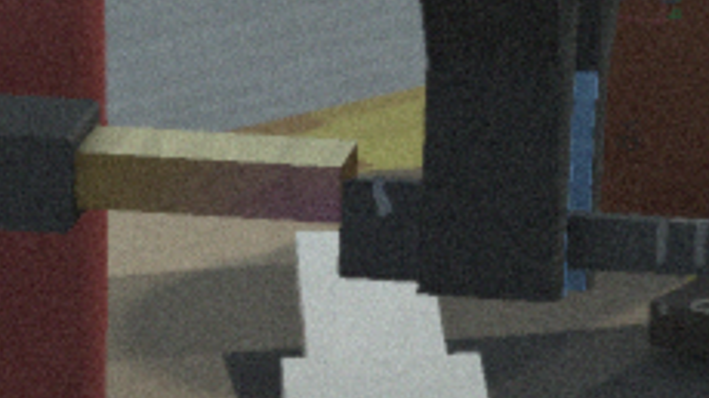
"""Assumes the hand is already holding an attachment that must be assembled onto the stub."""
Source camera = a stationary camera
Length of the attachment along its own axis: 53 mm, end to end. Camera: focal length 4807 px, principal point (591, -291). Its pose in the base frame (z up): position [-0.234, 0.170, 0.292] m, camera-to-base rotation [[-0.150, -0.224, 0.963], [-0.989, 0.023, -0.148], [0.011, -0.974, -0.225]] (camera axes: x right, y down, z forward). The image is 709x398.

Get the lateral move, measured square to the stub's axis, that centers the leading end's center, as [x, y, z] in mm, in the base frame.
[-0.1, 0.0, 5.1]

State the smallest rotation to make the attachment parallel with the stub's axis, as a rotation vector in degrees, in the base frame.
[2, -1, 6]

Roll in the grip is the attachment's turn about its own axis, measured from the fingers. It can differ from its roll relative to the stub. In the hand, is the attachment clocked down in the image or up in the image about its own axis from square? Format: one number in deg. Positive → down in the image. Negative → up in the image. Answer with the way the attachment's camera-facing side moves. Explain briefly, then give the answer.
Across its leading end, its midline runs from (355, 275) to (360, 177)
Square in the fingers, that would run from (355, 275) to (360, 177)
So it's rolled about 0°
=> 0

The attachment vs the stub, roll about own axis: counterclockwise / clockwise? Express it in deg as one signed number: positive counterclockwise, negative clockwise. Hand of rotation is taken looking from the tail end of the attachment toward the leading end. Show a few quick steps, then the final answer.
Across its leading end, its midline runs from (355, 275) to (360, 177)
Matched to the stub, that would run from (359, 273) to (355, 179)
So it's rolled about 17° clockwise
=> -17

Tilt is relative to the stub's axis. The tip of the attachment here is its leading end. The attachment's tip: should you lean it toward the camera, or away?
toward

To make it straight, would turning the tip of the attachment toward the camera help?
Yes

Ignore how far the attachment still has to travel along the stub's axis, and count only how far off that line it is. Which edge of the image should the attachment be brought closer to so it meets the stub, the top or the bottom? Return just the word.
top

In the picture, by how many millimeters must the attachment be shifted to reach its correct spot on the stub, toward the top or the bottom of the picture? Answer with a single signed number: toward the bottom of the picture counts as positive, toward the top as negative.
-4.8 mm

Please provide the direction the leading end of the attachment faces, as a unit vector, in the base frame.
[0.40, 0.92, -0.04]

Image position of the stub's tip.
(349, 182)

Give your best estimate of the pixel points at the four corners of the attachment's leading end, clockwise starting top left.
(341, 178), (378, 175), (373, 273), (336, 278)

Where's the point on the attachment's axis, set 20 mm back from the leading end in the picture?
(531, 237)

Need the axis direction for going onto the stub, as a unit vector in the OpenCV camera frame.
[-0.99, -0.04, 0.14]

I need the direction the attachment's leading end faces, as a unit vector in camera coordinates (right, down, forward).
[-0.97, -0.03, 0.25]

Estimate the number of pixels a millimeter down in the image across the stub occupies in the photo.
9.1

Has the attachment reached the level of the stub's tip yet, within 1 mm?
Yes

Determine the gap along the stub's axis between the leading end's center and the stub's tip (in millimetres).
0.9

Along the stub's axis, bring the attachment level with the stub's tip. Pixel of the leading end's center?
(349, 225)

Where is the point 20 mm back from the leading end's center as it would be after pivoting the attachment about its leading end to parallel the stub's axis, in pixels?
(535, 237)
